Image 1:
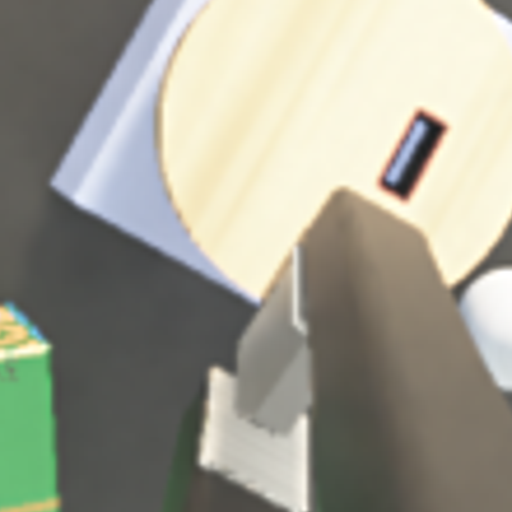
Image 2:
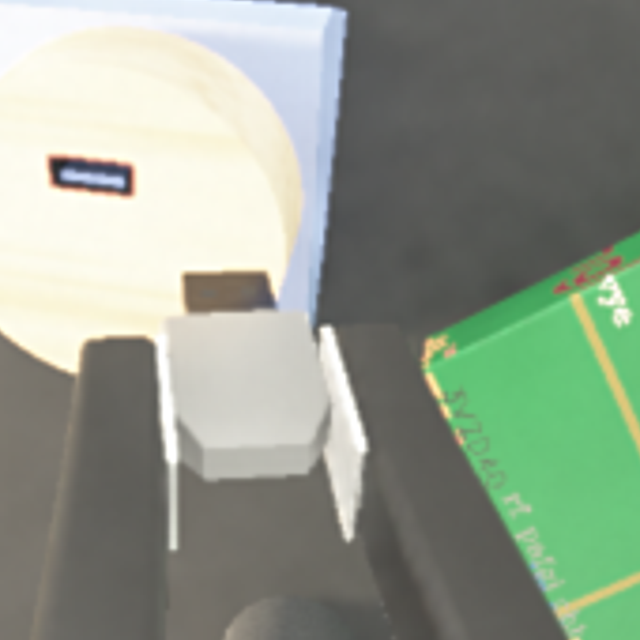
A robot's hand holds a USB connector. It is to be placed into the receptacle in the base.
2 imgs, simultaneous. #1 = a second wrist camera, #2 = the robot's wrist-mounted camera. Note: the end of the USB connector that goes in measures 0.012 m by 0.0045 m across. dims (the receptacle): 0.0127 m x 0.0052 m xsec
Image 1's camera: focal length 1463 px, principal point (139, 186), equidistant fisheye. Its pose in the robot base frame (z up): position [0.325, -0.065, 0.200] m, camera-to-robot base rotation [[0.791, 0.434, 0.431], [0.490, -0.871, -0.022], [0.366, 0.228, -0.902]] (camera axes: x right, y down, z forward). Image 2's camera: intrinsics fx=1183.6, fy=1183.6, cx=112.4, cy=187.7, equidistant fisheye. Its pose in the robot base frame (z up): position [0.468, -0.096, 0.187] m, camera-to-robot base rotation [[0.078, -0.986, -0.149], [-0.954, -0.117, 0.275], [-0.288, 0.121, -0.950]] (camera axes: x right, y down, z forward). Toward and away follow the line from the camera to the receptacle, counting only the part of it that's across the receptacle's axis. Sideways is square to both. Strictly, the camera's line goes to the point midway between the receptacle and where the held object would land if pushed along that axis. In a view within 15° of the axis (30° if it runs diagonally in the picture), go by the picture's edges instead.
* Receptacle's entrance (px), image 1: (412, 155)
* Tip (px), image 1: (297, 266)
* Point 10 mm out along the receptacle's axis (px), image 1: (430, 158)
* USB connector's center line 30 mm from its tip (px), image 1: (297, 364)
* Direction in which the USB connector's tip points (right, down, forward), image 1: [0.10, -0.33, 0.94]
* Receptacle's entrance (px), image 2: (91, 175)
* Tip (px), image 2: (224, 282)
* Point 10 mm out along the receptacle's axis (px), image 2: (68, 208)
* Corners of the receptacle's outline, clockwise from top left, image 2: (48, 154), (132, 164), (133, 196), (50, 186)
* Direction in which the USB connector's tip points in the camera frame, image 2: [-0.02, -0.48, 0.88]
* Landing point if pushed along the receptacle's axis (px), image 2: (238, 247)
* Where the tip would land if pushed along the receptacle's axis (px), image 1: (286, 258)
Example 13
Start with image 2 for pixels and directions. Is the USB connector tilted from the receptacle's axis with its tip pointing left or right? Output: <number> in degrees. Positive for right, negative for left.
-17
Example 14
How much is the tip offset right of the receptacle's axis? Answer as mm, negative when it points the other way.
+24
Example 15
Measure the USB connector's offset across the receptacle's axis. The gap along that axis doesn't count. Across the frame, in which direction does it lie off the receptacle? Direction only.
right
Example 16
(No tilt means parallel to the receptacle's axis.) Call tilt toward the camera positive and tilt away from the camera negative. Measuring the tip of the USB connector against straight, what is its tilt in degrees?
-8°
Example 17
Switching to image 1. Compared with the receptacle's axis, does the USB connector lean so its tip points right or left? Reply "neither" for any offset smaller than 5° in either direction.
Right
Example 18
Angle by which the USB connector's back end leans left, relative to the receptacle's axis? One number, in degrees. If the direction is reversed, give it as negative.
+9
